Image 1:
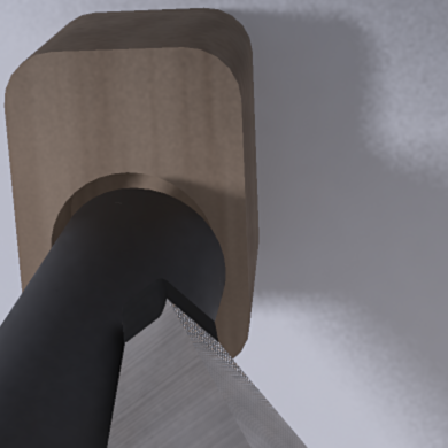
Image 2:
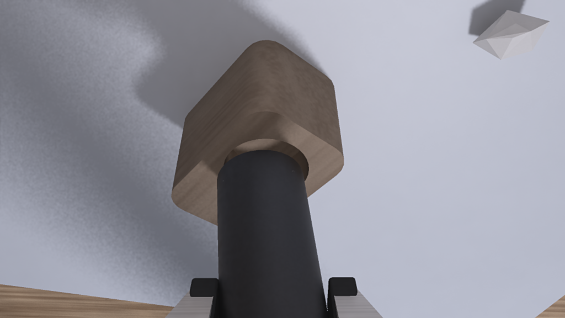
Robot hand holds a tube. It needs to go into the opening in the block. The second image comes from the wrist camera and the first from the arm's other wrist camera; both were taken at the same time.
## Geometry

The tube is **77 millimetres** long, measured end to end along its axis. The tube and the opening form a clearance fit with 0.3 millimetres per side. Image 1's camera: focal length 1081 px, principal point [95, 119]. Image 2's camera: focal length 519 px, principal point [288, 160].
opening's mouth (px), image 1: [132, 252]
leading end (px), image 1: [140, 266]
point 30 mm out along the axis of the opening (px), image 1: [103, 324]
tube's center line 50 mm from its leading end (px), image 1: [64, 431]
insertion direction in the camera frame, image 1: [0.18, -0.26, 0.95]
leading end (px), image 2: [260, 181]
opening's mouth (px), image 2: [266, 170]
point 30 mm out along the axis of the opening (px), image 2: [265, 238]
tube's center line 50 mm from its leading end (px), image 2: [273, 311]
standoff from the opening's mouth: 6.8 mm
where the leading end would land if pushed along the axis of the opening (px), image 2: [260, 167]
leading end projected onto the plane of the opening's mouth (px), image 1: [146, 252]
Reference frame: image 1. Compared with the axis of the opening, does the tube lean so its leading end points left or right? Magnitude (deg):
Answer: right, 2°
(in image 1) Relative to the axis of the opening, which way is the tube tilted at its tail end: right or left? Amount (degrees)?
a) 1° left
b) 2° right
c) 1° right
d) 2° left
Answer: d
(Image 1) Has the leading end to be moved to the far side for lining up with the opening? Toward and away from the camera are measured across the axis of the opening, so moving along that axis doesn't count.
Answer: yes
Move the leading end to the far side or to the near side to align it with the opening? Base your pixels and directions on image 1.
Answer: far side
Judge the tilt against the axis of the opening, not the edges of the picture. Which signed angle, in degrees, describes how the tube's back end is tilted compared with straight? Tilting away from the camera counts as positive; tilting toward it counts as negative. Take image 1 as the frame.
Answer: +5°
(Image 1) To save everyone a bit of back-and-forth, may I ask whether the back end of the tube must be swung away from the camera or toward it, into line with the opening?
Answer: Toward
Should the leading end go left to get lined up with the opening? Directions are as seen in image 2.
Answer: no
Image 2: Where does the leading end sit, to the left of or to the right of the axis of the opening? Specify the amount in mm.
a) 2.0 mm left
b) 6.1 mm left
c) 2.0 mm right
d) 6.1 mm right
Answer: a
